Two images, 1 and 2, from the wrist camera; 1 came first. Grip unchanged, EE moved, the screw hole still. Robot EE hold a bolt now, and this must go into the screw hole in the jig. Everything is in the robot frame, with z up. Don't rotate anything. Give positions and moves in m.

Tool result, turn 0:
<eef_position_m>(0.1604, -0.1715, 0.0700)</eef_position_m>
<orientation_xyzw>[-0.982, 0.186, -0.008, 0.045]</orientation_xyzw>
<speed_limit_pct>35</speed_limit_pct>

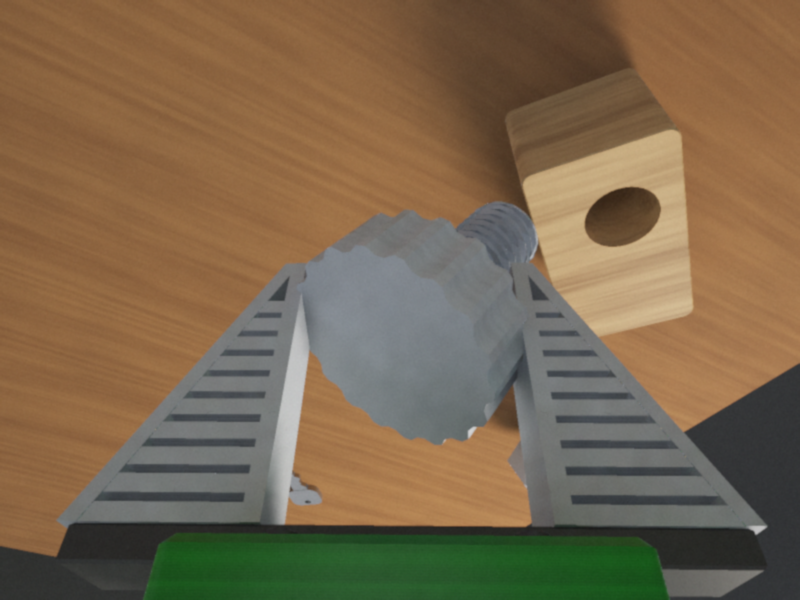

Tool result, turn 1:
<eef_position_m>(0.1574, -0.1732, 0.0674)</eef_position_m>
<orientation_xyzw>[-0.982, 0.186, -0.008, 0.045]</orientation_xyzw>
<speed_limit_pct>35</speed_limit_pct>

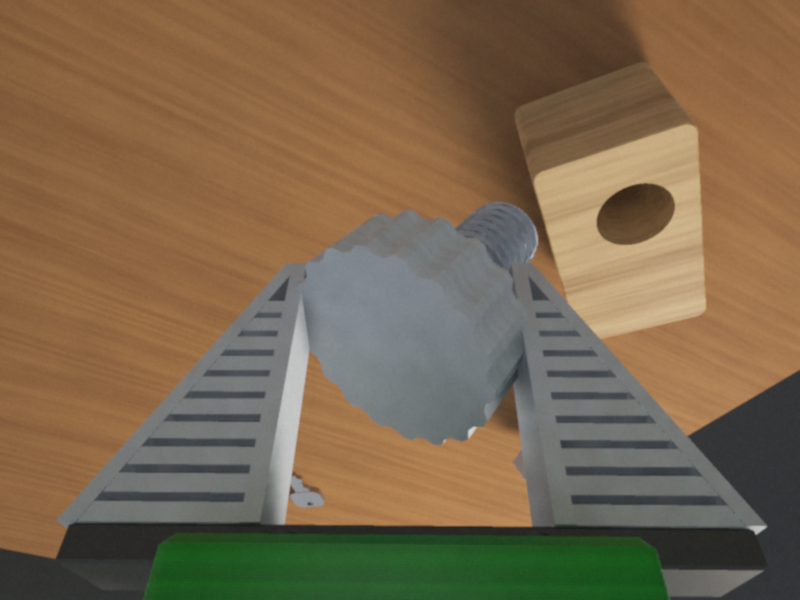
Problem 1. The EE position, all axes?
(0.1574, -0.1732, 0.0674)
